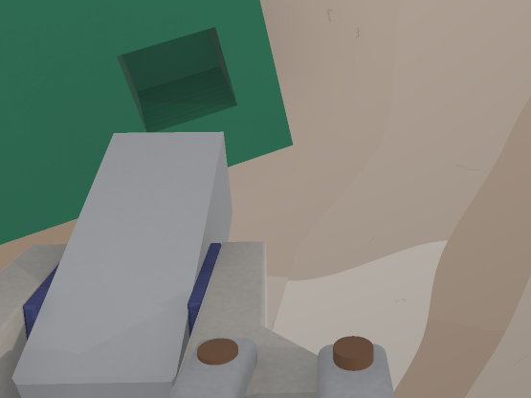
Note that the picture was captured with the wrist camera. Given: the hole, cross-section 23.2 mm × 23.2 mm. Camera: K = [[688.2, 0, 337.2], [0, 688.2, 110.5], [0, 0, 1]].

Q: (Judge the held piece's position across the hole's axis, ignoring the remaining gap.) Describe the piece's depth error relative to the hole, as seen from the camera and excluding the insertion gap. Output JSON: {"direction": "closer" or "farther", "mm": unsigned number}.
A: {"direction": "closer", "mm": 2.6}
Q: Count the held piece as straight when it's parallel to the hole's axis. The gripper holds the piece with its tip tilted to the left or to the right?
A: The tip is tilted to the right.
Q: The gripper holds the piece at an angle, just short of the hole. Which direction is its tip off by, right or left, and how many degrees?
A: Right, 19 degrees
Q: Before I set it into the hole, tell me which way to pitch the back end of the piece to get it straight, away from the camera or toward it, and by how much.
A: Away from the camera by 2°
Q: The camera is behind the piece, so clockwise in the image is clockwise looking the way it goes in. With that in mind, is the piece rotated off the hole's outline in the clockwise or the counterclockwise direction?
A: It's rotated off in the clockwise direction.
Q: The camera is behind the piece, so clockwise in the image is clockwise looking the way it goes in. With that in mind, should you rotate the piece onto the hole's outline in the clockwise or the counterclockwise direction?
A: Rotate it in the counterclockwise direction.
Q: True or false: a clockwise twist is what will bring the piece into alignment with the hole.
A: False
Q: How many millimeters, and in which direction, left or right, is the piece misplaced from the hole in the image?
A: 6.3 mm, left
